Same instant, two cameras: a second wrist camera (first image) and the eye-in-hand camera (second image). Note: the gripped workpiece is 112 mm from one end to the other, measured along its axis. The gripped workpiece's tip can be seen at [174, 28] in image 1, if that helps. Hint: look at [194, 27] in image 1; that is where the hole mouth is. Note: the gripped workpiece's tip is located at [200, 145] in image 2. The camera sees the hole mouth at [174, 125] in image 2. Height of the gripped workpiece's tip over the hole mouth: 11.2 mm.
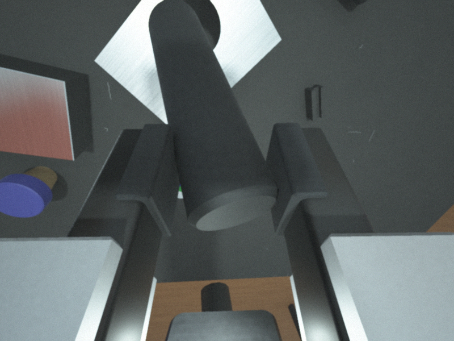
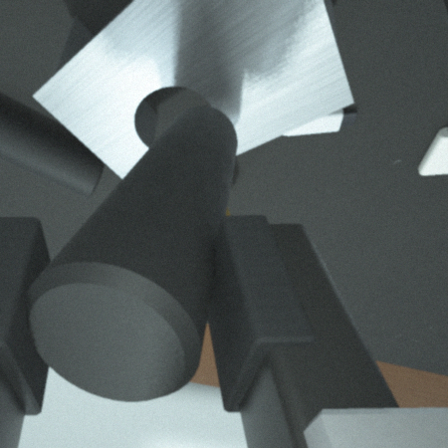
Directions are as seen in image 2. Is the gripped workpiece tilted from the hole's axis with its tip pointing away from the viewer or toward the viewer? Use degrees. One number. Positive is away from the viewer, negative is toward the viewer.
27
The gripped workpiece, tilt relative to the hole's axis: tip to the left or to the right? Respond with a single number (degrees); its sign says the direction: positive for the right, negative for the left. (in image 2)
7
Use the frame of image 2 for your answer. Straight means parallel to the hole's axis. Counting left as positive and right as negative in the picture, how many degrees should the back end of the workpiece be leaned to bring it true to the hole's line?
-7°
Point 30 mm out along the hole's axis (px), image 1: [196, 22]
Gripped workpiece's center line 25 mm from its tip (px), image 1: [182, 53]
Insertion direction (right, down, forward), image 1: [-0.17, -0.52, 0.83]
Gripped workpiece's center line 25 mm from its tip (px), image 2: [190, 166]
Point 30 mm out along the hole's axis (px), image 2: [165, 182]
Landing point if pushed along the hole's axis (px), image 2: [202, 125]
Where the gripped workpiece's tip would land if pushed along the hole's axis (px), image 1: [175, 29]
